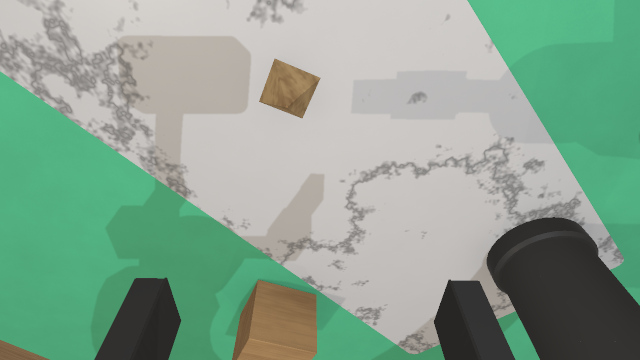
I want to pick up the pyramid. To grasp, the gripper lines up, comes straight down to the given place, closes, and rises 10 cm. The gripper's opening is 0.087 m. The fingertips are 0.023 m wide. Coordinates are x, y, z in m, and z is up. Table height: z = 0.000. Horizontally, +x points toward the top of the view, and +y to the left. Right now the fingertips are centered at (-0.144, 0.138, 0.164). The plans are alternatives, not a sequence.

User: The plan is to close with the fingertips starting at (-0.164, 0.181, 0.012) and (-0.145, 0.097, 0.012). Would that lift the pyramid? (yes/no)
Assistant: no

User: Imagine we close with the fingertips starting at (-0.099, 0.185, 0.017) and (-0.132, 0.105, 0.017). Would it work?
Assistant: No.
